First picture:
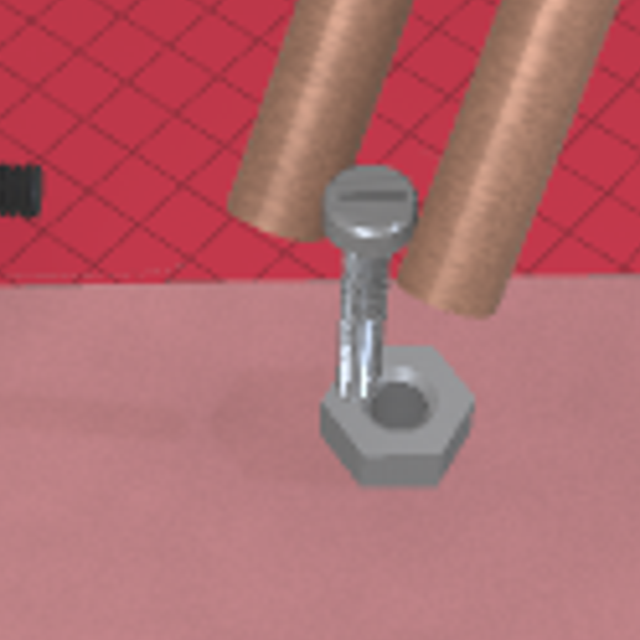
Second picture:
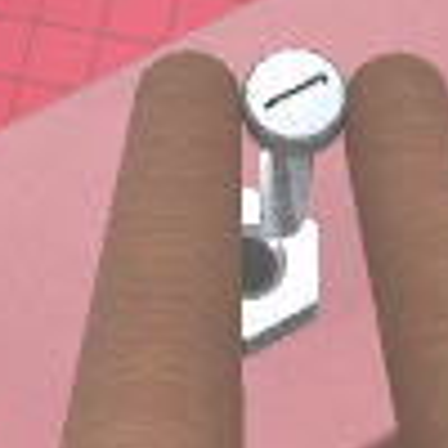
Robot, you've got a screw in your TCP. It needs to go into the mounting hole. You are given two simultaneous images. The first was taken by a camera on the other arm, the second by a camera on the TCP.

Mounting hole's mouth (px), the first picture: (398, 399)
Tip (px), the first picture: (357, 386)
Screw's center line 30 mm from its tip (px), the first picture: (370, 205)
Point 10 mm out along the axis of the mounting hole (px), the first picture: (403, 346)
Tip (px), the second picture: (281, 218)
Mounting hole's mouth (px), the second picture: (246, 261)
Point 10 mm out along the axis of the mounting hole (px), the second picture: (247, 226)
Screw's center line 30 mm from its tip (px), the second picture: (294, 99)
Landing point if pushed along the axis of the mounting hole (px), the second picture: (280, 232)
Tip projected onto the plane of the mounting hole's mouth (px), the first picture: (356, 407)

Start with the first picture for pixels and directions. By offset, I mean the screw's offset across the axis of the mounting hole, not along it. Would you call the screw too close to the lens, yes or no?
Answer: Yes

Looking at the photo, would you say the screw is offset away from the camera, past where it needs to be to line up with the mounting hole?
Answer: No

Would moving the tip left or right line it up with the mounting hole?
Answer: Right

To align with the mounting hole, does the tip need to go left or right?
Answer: Right

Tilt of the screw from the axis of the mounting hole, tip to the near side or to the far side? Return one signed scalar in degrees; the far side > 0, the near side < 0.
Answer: -2
